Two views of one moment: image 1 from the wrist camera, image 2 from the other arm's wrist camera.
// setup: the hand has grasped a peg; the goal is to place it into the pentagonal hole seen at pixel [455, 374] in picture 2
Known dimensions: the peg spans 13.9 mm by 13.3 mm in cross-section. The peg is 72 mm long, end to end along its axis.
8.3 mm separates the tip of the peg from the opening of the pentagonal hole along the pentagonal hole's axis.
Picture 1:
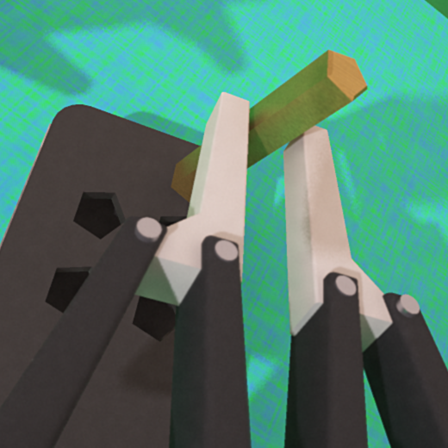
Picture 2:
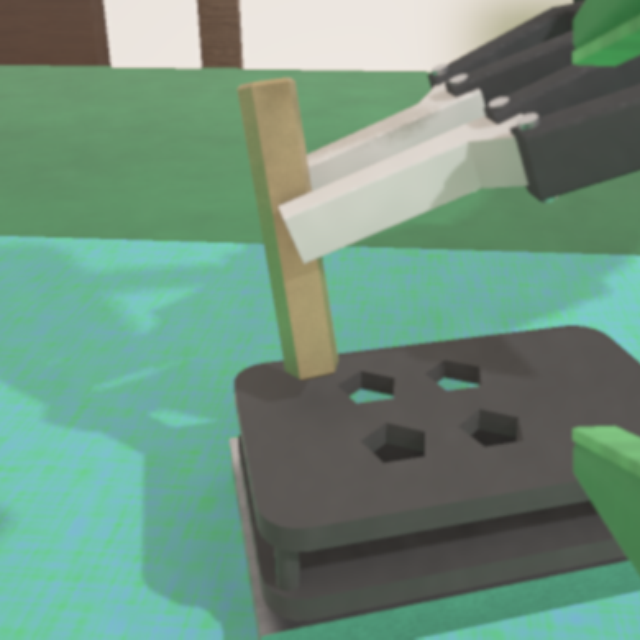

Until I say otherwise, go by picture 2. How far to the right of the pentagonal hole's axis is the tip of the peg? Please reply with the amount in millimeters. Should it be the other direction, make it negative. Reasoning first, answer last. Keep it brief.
Leading end at [314, 371], pentagonal hole at [455, 374]
Gap along the axis ≈ 8.3 mm
Pushed straight in, it lands at [314, 399]
Its miss has a component of 140.2 px to the left
Scale that way ≈ 3.8 px/mm
Offset = 140.2 / 3.8 = 36.9 mm
Final answer: -36.9
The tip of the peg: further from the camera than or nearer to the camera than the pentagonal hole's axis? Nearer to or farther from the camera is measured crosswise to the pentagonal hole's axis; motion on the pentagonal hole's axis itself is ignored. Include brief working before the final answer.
Picture 2: leading end at [314, 371], pentagonal hole at [455, 374]
Picture 1: leading end at [187, 183], pentagonal hole at [158, 312]
Let g be the gap along the axis, d the offset away from picture 2's camera, and s the offset to the right in picture 2
s ≈ -36.9 mm
In picture 2 it looks -1.7 mm out along the axis: 0.86 g + 0.51 d + 0.05 s = -1.7
In picture 1 it looks -29.4 mm across the axis (down is positive): 0.88 d + 0.47 s = -29.4
Solving: g = 8.3 mm, d = -13.7 mm
Final answer: nearer
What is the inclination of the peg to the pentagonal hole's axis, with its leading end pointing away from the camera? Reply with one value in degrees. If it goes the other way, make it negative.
-10
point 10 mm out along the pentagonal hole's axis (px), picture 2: [457, 342]
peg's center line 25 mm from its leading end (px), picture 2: [298, 275]
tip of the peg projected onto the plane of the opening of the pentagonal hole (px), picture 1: [179, 192]
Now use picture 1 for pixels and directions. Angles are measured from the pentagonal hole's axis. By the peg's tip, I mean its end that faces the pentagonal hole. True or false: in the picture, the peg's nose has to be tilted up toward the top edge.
True
